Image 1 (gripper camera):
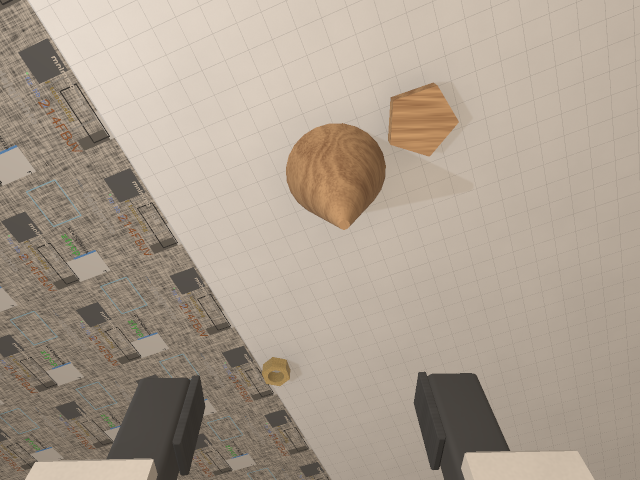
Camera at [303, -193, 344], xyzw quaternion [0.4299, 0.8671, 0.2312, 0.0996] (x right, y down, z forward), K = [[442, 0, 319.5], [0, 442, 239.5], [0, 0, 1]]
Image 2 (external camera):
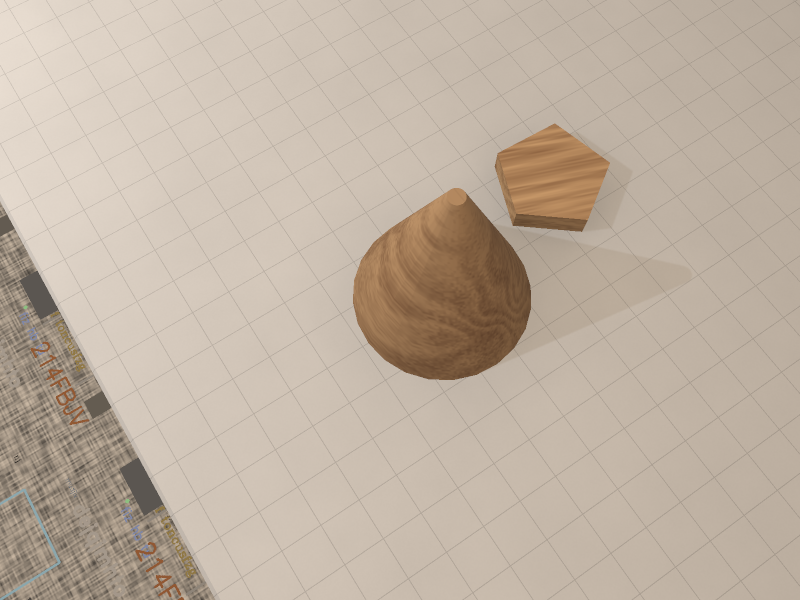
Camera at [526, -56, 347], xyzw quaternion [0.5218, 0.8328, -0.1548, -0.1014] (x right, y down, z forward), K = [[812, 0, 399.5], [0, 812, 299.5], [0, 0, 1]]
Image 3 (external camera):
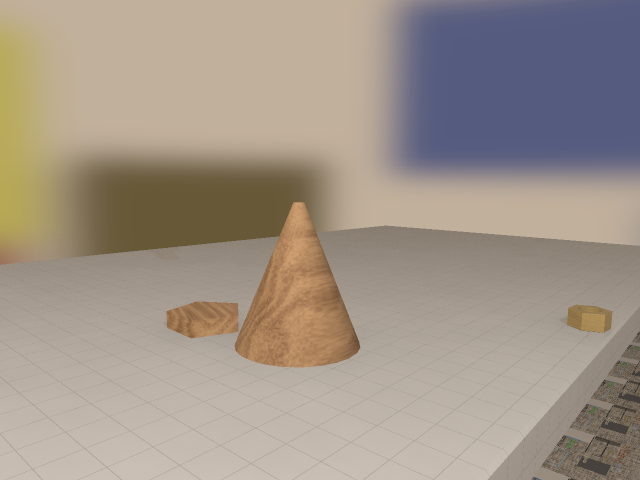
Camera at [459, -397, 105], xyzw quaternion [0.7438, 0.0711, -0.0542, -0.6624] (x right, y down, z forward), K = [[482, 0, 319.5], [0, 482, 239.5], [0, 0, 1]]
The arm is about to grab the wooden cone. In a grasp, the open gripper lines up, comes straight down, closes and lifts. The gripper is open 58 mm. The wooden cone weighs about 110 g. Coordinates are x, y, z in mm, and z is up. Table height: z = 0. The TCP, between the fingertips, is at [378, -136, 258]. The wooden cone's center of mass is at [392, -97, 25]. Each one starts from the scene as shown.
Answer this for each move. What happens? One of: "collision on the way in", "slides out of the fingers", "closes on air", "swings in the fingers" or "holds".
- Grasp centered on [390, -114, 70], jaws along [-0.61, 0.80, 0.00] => slides out of the fingers
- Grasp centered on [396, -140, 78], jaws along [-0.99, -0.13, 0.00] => closes on air
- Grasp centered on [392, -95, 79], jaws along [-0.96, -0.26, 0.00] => holds
